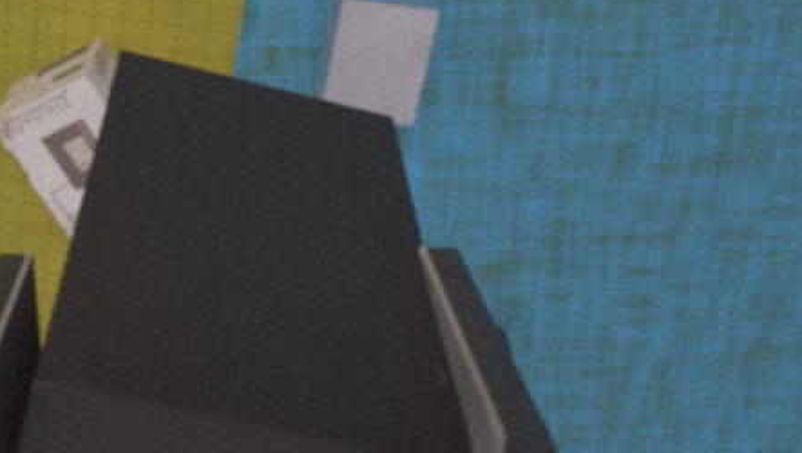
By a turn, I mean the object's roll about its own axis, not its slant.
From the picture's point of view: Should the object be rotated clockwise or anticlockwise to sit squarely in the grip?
Anticlockwise

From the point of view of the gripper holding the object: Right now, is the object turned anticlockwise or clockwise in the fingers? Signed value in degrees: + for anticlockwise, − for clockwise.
-16

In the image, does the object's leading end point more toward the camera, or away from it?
Away

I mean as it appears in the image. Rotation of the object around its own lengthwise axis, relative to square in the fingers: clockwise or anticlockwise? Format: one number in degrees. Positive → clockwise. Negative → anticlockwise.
16

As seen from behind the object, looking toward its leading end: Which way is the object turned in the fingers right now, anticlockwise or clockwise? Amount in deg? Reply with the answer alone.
Clockwise, 16°
